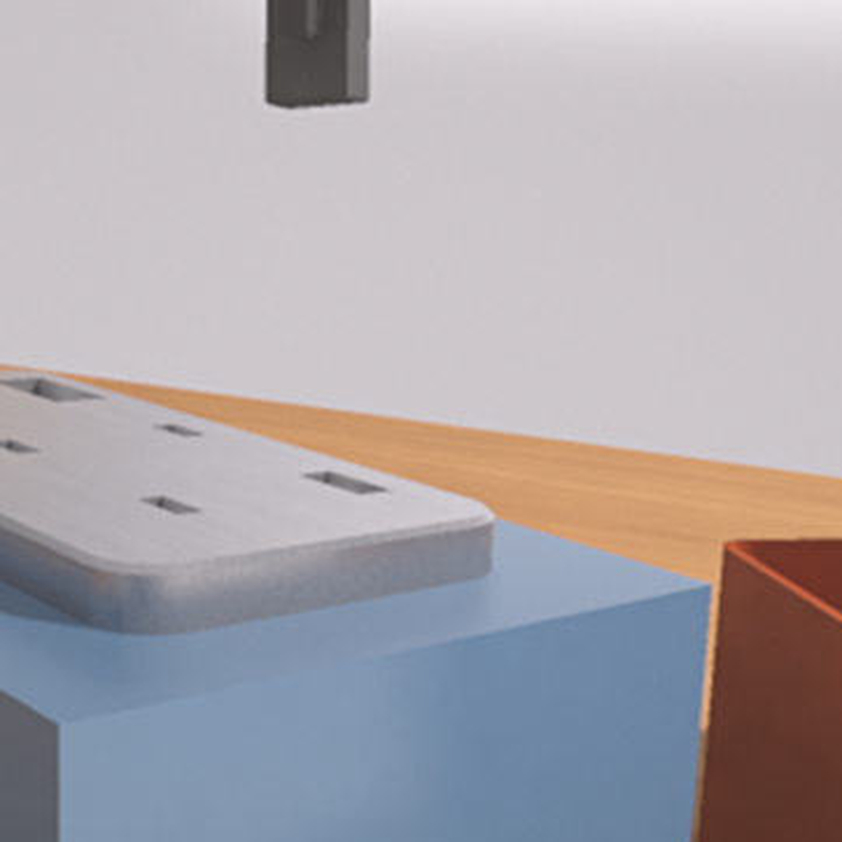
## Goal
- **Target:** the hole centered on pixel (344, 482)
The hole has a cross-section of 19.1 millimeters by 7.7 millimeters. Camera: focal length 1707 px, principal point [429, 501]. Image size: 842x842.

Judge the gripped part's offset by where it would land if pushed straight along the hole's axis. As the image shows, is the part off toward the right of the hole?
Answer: No
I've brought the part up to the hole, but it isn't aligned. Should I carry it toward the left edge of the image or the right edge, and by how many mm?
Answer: The right edge, 7.4 mm
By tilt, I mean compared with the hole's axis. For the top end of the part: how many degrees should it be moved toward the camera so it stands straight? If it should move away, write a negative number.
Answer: +9°
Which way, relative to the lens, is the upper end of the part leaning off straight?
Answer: Away from the lens
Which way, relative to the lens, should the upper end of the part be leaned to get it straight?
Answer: Toward the lens
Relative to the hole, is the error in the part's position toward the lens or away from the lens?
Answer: Away from the lens
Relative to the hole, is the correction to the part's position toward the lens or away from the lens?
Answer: Toward the lens
